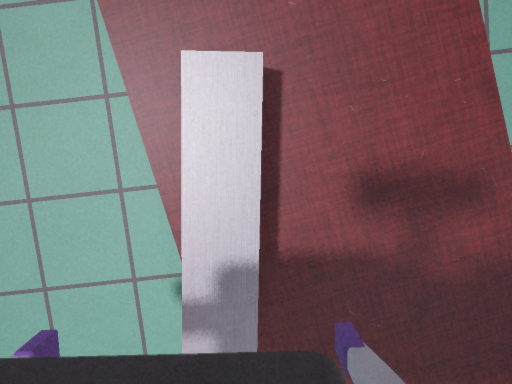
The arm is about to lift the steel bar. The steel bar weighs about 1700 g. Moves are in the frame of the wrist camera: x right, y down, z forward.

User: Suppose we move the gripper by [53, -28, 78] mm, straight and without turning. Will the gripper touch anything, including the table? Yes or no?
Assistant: Yes

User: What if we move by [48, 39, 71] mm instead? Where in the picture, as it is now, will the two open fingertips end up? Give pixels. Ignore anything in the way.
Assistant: [207, 360] and [392, 355]
